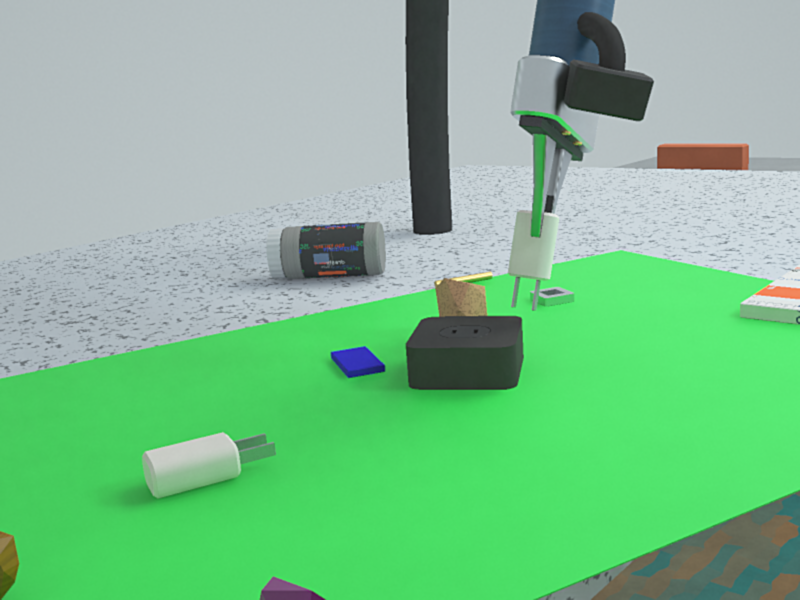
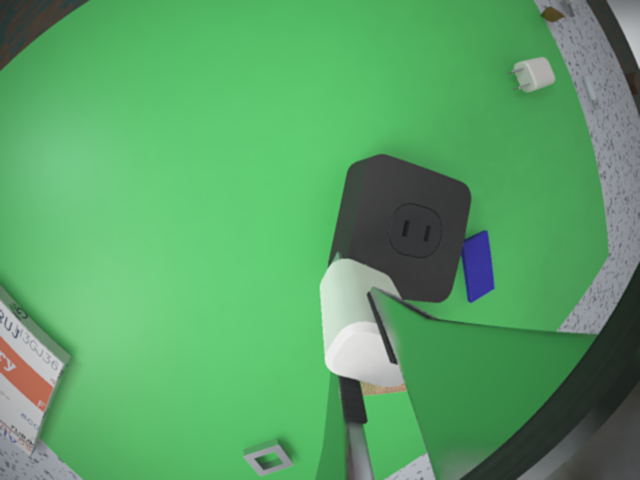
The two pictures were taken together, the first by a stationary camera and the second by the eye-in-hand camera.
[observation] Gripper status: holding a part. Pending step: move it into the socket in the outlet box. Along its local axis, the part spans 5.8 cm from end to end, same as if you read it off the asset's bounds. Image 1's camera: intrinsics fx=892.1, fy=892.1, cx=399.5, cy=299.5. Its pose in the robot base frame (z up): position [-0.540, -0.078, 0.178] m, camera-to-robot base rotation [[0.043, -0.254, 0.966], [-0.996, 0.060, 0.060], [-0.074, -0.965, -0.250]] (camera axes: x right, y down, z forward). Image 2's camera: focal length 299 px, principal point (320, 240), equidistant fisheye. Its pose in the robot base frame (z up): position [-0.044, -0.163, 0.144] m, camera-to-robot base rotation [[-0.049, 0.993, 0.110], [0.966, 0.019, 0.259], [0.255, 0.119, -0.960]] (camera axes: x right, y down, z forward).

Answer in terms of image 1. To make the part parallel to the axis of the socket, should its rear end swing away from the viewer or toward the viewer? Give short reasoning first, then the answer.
If it were straight, the part would be seen about 74° from end-on
It's seen about 88° from end-on
Its rear end leans 88 - 74 = 14° away from the viewer, so its tip points toward the viewer
Answer: Toward
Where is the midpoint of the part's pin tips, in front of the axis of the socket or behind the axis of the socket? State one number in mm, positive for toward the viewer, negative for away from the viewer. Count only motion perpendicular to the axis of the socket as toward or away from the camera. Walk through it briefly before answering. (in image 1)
Image 1: tip at (523, 309), socket at (464, 331)
Image 2: tip at (349, 264), socket at (416, 231)
Let g be the gap along the axis, d the offset away from image 1's camera, and s the offset to the right in image 1
s ≈ 35.4 mm
In image 1 it looks 11.5 mm out along the axis: 0.96 g + 0.29 d - 0.01 s = 11.5
In image 2 it looks 17.9 mm across the axis (down is positive): 1.0 d + 0.06 s = 17.9
Solving: g = 7.6 mm, d = 15.8 mm
Answer: -15.8
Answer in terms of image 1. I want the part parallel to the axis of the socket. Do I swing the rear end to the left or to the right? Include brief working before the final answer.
Tip at (523, 309)
30 mm back along its center line: (531, 259)
If it were straight, that would be at (521, 260)
The difference has a component of 10.0 px to the right
At about 1.7 px/mm, that's 10.0 / 1.7 = 5.9 mm
Its rear end leans asin(5.9 / 30) = 11° that way, so its tip points to the left
Answer: Left
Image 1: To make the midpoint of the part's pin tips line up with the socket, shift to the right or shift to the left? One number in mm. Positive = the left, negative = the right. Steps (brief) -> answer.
Tip at (523, 309), socket at (464, 331)
Gap along the axis ≈ 7.7 mm
Pushed straight in, it lands at (524, 321)
Its miss has a component of 59.8 px to the right
Scale that way ≈ 1.69 px/mm
Offset = 59.8 / 1.69 = 35.4 mm
Answer: 35.4
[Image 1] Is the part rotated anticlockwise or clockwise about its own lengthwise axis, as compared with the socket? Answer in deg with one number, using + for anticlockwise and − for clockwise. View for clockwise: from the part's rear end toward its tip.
-11
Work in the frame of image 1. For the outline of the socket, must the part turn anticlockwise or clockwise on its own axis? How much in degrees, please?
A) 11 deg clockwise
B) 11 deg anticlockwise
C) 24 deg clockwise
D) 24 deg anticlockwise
B
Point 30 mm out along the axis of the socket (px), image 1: (461, 282)
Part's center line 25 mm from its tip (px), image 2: (359, 294)
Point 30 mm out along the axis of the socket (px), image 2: (458, 238)
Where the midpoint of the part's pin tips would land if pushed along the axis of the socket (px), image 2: (343, 261)
